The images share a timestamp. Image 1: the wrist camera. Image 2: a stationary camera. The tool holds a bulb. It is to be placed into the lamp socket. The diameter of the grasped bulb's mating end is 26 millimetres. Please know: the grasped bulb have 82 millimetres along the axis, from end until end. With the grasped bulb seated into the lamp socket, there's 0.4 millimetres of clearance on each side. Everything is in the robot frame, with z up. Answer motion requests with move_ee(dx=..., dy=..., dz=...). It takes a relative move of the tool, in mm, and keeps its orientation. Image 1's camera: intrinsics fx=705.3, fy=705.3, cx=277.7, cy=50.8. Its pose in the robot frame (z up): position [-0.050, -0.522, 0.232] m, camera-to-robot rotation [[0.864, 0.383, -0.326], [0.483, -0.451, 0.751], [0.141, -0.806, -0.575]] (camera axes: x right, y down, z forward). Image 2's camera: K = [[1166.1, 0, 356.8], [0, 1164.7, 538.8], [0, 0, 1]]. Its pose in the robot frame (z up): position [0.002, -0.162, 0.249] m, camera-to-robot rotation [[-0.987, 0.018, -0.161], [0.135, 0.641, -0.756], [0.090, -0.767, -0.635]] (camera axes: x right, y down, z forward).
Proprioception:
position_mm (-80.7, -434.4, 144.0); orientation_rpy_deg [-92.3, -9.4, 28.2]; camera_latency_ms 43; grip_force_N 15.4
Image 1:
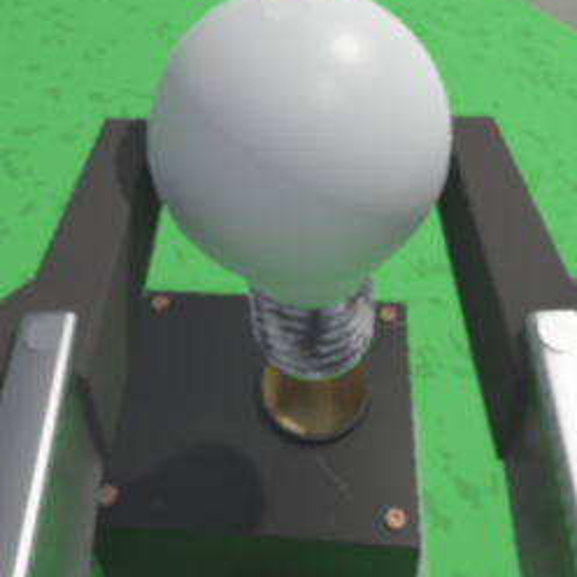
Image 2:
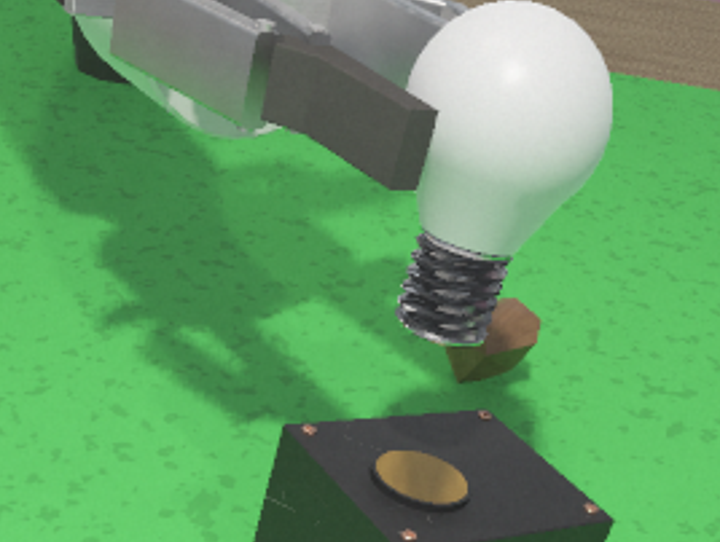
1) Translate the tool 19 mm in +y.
move_ee(dx=0.0, dy=19.0, dz=0.0)
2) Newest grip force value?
15.4 N
